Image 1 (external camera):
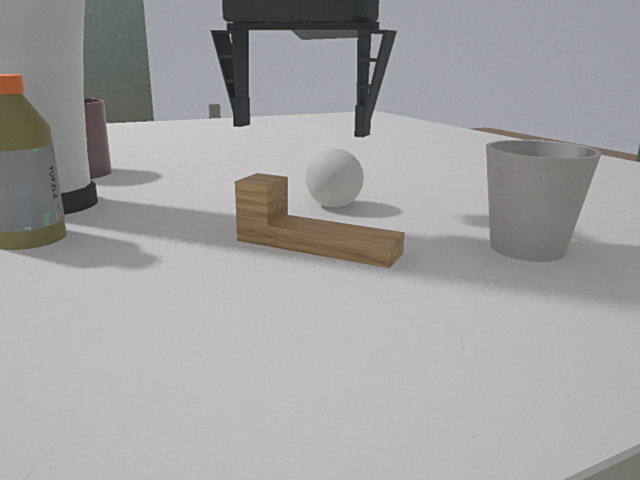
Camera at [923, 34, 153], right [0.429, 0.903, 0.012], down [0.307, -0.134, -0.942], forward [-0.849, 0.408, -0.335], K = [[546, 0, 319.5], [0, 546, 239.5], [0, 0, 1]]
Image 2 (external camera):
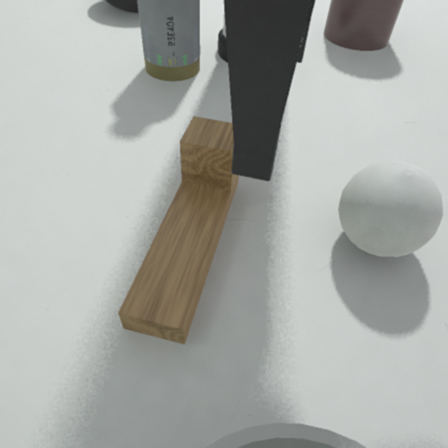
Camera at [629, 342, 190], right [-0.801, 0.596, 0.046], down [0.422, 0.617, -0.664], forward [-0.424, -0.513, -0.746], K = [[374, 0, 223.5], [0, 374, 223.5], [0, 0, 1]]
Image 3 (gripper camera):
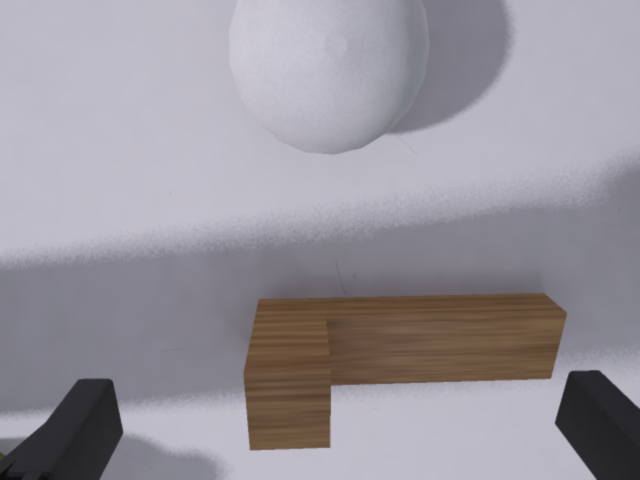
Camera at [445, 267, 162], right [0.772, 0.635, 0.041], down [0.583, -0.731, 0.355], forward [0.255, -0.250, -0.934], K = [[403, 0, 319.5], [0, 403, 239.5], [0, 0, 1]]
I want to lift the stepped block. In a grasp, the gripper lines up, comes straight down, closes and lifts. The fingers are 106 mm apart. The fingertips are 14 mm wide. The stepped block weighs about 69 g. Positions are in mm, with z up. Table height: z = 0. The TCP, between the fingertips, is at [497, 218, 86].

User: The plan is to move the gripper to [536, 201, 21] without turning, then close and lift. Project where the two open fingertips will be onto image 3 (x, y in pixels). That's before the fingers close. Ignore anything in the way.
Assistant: [247, 359] and [494, 356]

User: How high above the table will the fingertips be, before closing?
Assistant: 21 mm

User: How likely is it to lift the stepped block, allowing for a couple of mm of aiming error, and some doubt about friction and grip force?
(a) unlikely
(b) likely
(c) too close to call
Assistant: b

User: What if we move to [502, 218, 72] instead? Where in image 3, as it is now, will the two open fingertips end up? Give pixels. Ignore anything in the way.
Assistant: [158, 376] and [541, 370]

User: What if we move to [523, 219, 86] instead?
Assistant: [215, 453] and [625, 443]

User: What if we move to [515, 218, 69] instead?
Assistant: [201, 392] and [563, 385]

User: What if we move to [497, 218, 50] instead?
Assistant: [167, 321] and [494, 318]

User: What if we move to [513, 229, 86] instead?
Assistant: [203, 408] and [635, 399]

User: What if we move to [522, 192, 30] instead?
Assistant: [202, 374] and [465, 370]

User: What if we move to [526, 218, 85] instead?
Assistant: [221, 456] and [623, 446]
